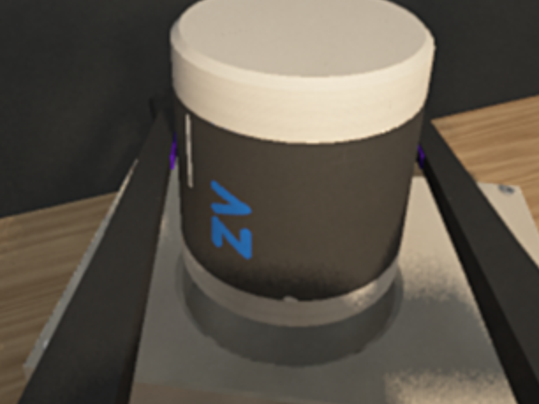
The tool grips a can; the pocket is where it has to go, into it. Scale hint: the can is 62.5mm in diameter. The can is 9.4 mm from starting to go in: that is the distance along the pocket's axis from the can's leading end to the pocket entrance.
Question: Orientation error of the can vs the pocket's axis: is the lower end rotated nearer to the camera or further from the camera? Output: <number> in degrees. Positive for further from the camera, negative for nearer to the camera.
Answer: 0
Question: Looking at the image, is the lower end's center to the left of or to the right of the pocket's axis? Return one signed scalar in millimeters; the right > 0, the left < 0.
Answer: 0
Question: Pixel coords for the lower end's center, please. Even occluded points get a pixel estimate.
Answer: [289, 244]
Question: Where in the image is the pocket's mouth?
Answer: [288, 269]
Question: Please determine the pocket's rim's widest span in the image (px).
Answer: 215
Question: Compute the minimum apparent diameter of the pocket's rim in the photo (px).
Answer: 157
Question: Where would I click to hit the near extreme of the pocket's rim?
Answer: [284, 360]
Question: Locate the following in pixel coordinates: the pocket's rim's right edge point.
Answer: [395, 276]
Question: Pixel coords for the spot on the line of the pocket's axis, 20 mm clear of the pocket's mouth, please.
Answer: [290, 216]
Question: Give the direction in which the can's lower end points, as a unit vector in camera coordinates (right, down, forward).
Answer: [-0.01, 0.89, 0.46]
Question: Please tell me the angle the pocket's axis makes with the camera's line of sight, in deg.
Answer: 46
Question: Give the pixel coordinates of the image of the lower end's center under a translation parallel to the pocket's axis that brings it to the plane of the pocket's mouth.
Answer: [287, 268]
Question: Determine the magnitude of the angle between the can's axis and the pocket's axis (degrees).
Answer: 0
